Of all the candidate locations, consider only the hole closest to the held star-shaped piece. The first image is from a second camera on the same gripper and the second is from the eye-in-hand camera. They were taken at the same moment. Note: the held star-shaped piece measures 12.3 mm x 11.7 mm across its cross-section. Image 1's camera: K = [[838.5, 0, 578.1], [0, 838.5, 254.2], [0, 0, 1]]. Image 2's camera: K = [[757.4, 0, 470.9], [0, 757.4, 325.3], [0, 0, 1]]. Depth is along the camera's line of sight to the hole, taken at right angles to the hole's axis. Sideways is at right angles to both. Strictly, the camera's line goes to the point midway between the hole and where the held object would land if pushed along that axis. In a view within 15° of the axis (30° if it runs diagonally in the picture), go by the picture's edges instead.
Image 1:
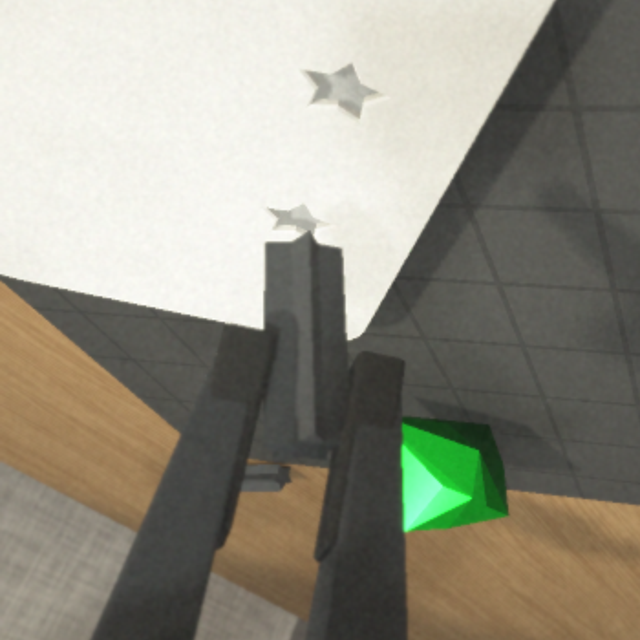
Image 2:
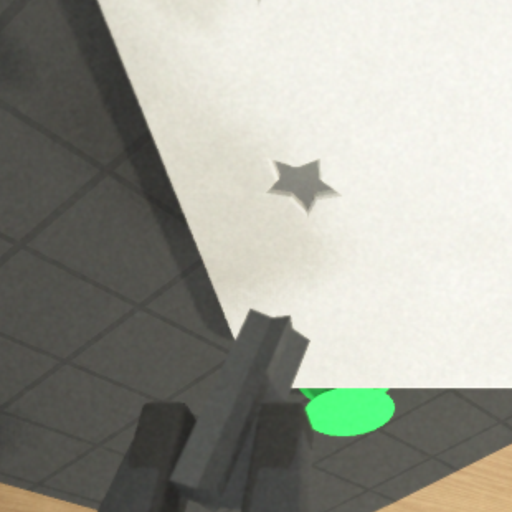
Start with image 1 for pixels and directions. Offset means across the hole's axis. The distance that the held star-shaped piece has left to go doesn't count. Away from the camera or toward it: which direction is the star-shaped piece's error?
Toward the camera.

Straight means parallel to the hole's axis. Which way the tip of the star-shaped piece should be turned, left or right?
It should be turned to the right.

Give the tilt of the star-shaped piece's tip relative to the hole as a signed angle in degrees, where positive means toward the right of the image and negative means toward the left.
-11.7°

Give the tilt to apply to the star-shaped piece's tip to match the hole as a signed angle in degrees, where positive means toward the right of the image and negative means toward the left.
+11.7°
